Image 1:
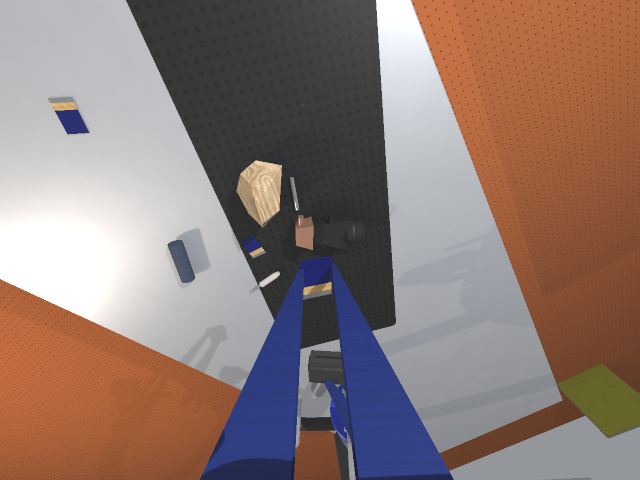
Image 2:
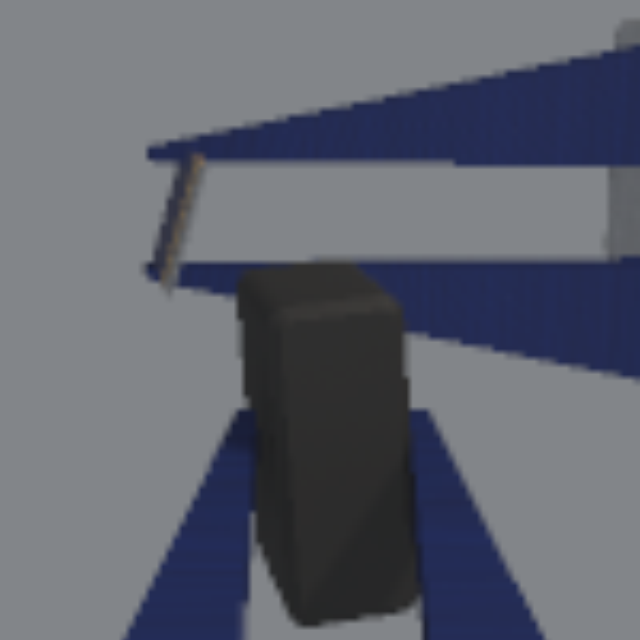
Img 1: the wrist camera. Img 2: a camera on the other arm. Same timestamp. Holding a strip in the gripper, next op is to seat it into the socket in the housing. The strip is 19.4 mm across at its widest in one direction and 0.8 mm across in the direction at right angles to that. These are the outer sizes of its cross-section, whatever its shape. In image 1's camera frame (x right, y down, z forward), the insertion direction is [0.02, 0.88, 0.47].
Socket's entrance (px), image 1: (329, 357)
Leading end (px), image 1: (317, 296)
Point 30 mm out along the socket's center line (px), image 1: (328, 329)
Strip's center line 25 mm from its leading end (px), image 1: (316, 265)
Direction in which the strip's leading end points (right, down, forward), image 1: [0.02, 0.87, 0.50]
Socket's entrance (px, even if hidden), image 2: (296, 393)
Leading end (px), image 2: (187, 232)
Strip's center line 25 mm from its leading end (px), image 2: (172, 203)
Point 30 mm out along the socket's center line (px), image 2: (249, 325)
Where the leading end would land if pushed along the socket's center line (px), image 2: (253, 329)
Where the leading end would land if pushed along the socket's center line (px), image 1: (319, 351)
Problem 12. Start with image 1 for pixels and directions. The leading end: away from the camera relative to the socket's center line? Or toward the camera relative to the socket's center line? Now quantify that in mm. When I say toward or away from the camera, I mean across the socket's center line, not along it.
Away, 4.7 mm
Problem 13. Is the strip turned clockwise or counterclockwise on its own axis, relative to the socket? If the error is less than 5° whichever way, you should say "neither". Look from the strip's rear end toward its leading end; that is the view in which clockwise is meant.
Counterclockwise
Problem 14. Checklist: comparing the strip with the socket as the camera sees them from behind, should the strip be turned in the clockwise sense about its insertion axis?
Yes
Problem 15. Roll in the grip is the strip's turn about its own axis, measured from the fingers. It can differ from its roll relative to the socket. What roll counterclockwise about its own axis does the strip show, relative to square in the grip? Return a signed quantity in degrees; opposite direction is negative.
14
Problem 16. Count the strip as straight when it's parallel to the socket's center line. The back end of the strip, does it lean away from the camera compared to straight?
No
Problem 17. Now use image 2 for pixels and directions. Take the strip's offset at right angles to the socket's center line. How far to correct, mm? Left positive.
-4.6 mm
